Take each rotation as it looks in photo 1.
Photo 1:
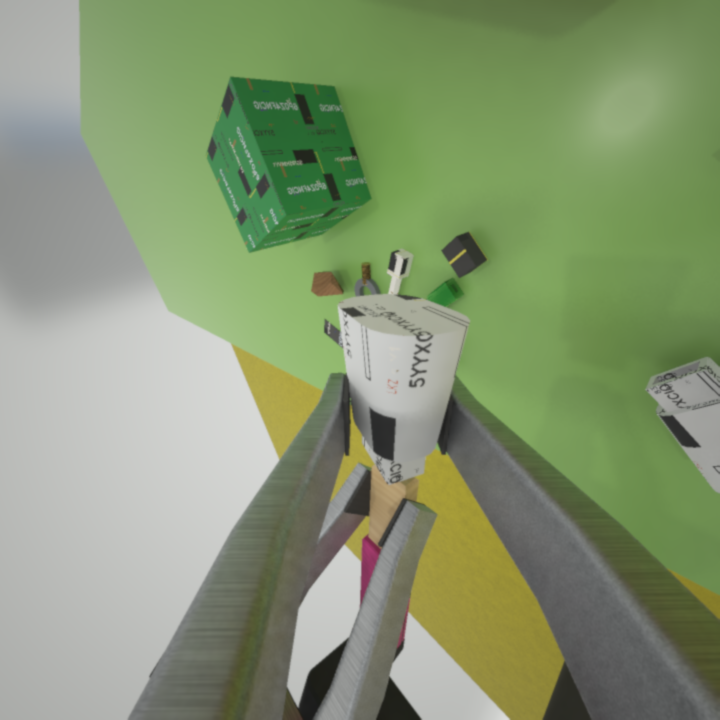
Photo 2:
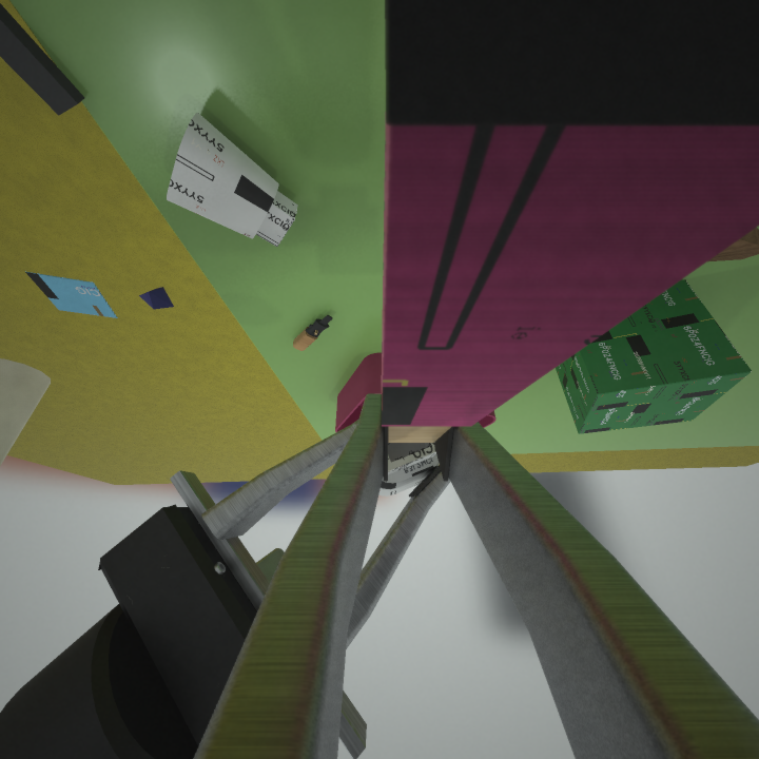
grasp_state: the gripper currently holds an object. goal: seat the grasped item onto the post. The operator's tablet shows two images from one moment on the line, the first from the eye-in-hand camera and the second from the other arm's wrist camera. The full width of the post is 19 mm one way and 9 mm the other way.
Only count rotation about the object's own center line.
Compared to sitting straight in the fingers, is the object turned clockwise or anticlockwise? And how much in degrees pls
Anticlockwise, 22°
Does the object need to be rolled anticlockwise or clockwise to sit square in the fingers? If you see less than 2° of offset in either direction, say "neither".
Clockwise
